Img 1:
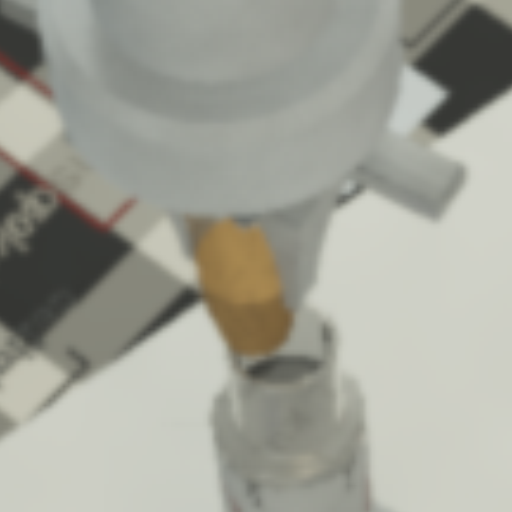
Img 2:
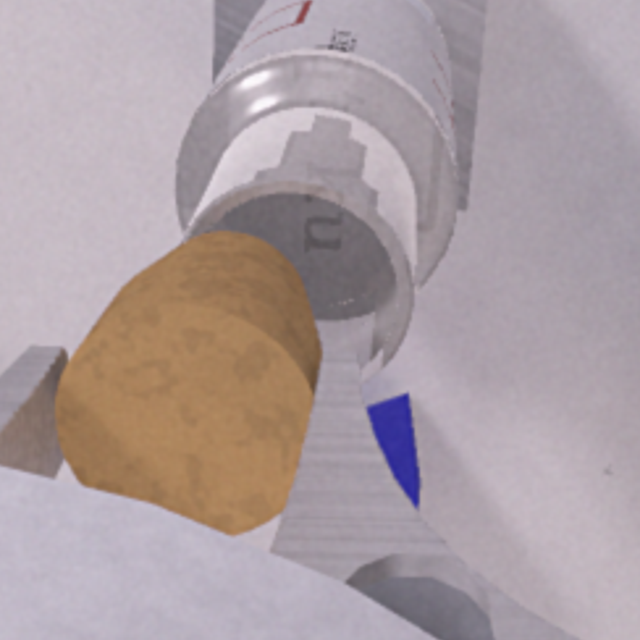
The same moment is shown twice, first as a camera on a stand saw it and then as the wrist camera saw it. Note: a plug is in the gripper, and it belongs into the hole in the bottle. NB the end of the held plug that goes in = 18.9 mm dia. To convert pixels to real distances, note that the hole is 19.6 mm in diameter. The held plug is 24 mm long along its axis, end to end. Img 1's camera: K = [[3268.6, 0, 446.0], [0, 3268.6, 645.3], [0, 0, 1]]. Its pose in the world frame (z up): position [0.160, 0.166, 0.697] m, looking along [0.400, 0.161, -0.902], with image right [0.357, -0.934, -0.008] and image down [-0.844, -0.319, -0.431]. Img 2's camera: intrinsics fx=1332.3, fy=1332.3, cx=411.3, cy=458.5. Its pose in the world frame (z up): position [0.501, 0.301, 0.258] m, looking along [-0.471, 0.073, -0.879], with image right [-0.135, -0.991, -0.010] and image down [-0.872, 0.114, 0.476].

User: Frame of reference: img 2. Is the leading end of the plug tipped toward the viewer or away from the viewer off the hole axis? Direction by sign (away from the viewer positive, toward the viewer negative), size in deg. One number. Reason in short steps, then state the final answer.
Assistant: If it were straight, the plug would be seen about 23° from end-on
It's seen about 23° from end-on
Its back end leans 23 - 23 = 0°
=> 0
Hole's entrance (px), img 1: (281, 341)
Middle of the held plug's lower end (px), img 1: (255, 325)
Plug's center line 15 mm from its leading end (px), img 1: (250, 285)
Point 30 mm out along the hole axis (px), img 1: (272, 259)
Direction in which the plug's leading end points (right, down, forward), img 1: [0.01, 0.43, 0.90]
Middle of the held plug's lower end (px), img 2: (229, 306)
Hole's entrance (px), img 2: (293, 295)
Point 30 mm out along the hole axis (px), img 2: (256, 446)
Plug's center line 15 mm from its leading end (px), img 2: (205, 375)
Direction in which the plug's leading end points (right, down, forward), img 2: [0.01, -0.48, 0.88]
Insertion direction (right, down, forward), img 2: [0.01, -0.48, 0.88]
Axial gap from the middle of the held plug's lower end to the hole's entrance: 2.1 mm
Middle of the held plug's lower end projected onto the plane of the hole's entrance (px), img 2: (232, 298)
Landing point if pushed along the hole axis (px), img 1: (255, 331)
